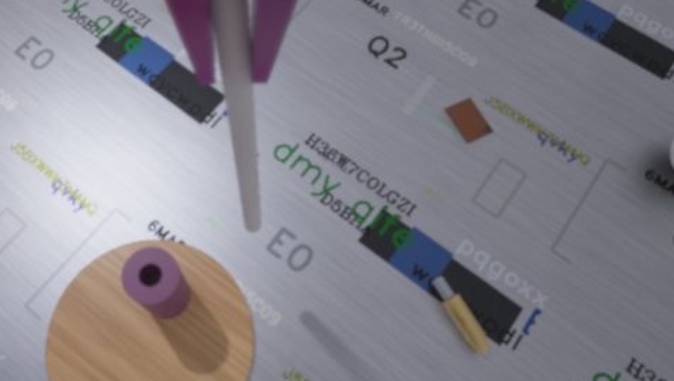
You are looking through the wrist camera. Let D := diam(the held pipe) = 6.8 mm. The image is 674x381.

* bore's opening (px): [150, 275]
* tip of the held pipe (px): [252, 224]
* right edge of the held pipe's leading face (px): [261, 224]
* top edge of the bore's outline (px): [150, 263]
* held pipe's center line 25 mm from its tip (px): [250, 201]
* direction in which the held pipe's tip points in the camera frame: [0.06, 0.39, 0.92]

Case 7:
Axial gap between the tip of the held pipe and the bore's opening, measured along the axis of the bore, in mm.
Unclear from nearly end-on: probably 2 to 24 mm. A side view would help.
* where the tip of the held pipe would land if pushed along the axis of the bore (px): [252, 231]
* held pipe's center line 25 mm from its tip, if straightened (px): [254, 204]

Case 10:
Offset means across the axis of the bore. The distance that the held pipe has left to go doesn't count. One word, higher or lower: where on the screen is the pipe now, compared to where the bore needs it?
higher

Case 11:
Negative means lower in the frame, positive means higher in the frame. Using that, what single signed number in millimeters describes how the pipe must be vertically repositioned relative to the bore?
-17.8 mm

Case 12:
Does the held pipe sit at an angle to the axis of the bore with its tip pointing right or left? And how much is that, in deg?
right, 3°

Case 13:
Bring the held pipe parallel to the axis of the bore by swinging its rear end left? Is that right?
no

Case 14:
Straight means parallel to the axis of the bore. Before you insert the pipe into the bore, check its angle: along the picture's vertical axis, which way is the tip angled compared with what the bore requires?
Down

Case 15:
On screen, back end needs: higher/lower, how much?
Lower, 3°
